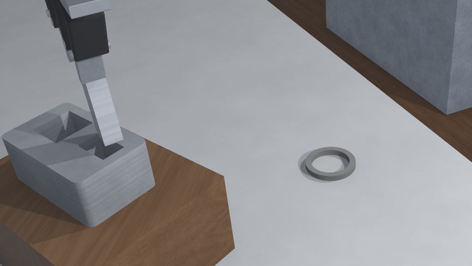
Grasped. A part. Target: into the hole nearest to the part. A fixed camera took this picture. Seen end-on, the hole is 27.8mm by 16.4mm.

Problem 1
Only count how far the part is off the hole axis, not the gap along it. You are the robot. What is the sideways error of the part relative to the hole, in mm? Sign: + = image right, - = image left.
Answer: +7.3 mm
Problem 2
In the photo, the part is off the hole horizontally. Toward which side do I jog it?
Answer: The left side
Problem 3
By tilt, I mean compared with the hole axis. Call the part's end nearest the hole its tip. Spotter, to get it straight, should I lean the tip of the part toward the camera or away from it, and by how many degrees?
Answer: Away from the camera, 3°
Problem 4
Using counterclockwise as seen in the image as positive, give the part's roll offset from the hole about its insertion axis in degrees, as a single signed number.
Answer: -22
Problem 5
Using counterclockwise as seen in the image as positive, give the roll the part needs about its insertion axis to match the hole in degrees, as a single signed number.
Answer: 22
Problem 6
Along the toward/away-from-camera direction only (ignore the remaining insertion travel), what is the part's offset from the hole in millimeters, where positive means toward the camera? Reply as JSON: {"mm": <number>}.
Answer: {"mm": -4.1}
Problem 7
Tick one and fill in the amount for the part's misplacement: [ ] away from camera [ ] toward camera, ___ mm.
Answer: Away from camera, 4.1 mm
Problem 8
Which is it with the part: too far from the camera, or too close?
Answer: Too far from the camera, 4.1 mm.
